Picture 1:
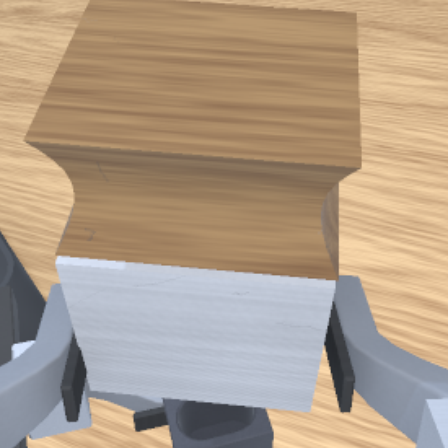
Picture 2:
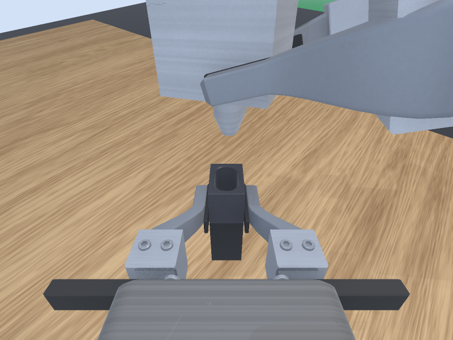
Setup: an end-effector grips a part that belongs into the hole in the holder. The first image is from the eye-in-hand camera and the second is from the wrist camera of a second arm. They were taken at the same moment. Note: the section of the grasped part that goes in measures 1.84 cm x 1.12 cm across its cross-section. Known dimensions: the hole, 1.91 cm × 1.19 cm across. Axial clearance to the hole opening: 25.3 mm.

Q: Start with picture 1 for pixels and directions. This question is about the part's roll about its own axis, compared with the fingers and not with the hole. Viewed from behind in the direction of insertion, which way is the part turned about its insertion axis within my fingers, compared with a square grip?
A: Clockwise

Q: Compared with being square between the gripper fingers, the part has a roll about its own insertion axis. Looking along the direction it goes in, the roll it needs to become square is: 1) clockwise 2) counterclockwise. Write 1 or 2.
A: 2

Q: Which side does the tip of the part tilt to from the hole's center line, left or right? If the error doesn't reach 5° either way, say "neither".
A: neither

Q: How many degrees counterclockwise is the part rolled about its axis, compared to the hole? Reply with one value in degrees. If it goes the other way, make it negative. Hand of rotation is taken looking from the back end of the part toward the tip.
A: -21

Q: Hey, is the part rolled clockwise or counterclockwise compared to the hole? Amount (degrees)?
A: Clockwise, 21°

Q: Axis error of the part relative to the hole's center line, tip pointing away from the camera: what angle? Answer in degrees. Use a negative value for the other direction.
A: -1

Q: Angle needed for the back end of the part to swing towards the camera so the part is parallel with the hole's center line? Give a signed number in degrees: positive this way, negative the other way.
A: 1

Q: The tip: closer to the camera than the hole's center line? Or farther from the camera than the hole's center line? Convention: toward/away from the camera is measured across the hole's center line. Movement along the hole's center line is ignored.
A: Closer

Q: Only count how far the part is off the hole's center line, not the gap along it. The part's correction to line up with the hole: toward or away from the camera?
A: Away

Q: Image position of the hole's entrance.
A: (216, 412)

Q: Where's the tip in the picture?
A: (213, 365)

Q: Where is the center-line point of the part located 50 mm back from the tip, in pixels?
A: (210, 204)

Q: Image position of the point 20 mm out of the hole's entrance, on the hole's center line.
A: (212, 371)

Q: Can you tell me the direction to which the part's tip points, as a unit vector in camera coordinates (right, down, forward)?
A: [-0.02, 0.67, 0.74]

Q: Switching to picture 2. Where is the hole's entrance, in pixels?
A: (226, 177)

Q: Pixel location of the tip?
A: (230, 131)

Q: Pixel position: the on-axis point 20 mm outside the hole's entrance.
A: (226, 141)

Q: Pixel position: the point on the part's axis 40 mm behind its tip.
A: (231, 22)

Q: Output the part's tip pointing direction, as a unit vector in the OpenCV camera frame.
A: [0.00, 0.83, 0.55]

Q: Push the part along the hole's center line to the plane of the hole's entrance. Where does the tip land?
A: (230, 177)

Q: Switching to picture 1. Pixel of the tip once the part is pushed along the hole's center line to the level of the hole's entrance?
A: (218, 418)
